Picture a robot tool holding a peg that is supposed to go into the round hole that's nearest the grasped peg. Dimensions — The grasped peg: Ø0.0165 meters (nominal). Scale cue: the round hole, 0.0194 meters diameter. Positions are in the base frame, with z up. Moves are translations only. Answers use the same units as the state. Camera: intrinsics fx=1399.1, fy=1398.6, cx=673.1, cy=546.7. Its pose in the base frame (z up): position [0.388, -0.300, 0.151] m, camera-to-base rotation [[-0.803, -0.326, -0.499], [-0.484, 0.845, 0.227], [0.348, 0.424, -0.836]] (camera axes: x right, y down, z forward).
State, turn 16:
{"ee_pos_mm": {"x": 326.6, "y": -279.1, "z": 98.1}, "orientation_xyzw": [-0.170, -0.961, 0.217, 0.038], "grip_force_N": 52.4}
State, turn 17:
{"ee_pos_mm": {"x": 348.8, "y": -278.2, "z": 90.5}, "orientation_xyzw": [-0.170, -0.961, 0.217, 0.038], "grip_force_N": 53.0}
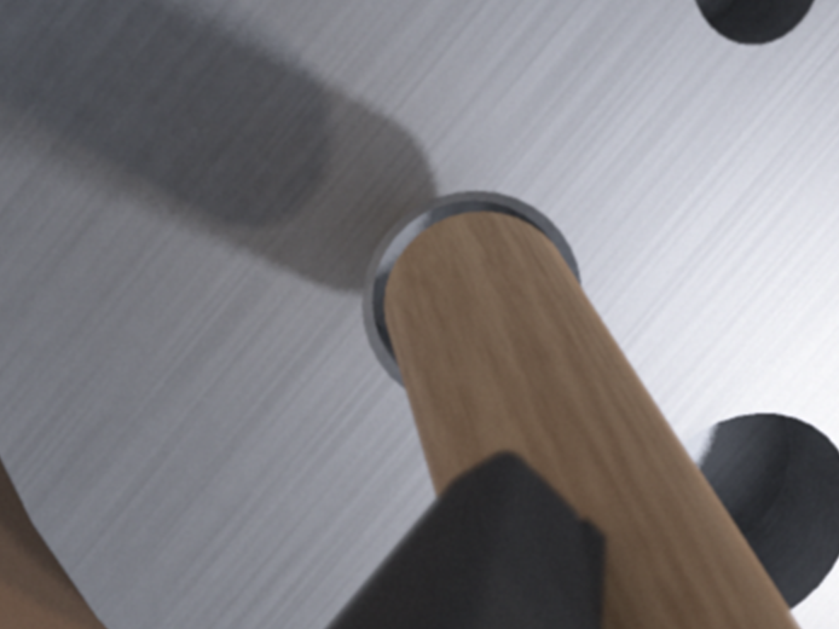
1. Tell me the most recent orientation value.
[-0.170, -0.961, 0.217, 0.038]
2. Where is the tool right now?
{"x": 348.8, "y": -278.2, "z": 90.5}
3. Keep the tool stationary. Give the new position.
{"x": 348.8, "y": -278.2, "z": 90.5}
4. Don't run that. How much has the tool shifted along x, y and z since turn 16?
{"x": 22.2, "y": 0.9, "z": -7.6}
